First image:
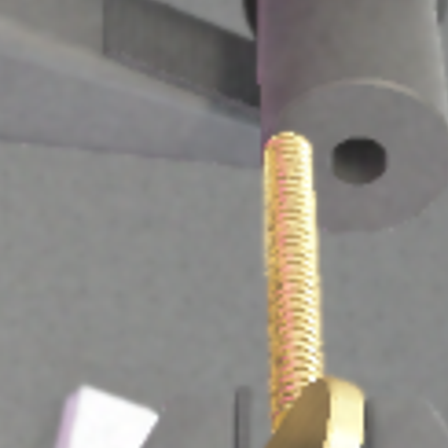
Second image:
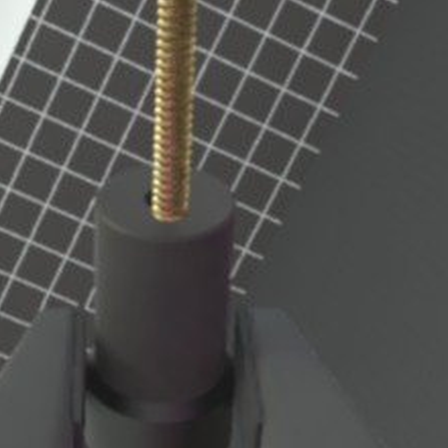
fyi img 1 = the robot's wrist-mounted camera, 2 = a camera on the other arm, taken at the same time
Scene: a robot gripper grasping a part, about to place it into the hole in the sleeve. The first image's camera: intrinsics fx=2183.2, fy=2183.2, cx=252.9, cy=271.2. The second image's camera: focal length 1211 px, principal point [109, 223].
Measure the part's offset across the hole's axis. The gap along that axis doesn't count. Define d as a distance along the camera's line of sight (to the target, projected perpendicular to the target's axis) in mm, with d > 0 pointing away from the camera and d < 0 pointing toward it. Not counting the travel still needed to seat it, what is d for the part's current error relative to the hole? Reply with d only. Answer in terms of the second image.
-7
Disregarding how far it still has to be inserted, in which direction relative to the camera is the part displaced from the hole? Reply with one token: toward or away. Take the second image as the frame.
toward
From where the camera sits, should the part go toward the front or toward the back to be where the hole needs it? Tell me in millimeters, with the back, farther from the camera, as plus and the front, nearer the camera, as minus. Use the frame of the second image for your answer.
+7 mm
